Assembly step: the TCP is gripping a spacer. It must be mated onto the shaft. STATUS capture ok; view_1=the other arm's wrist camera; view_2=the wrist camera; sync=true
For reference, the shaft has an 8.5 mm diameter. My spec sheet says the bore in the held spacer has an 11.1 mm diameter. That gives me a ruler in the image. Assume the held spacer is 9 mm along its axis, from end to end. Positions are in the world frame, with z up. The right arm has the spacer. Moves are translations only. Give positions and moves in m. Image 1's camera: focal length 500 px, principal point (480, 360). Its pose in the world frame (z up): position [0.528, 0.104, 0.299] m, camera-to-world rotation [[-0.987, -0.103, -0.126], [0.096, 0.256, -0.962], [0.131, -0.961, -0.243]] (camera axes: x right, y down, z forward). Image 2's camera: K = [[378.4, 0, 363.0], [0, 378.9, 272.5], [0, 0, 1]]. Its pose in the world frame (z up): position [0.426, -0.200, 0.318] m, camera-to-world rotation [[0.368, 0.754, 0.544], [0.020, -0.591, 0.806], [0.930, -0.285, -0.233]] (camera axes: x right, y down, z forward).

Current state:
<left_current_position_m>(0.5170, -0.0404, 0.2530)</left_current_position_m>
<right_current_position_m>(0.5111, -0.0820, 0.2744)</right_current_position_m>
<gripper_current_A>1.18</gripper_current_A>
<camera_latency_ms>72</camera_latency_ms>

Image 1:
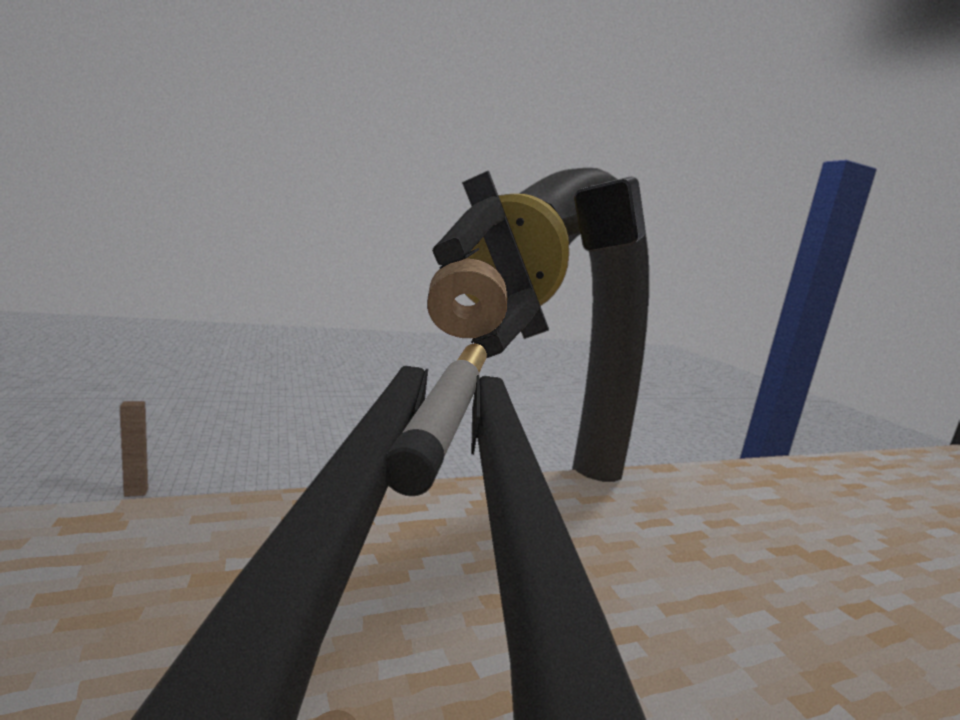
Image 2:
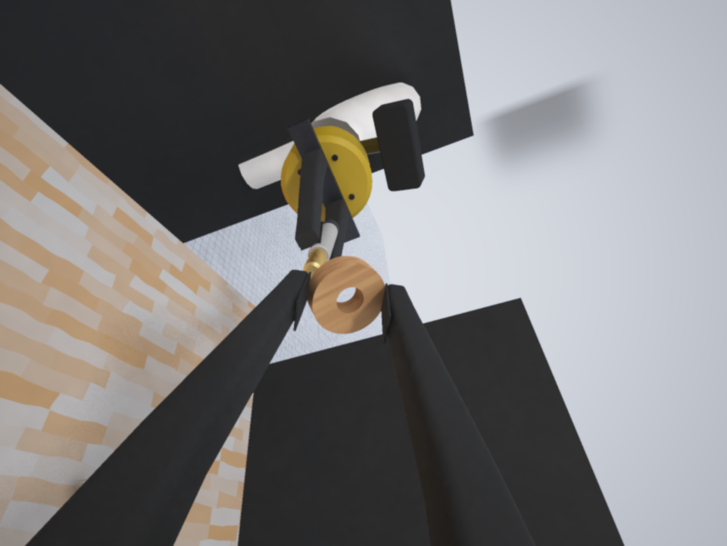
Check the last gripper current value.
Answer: 1.18 A
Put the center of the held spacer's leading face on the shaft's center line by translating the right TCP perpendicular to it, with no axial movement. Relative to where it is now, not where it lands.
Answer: (-0.0073, 0.0006, -0.0127)
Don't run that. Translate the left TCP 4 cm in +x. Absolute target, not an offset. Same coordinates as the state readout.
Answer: (0.5570, -0.0404, 0.2530)
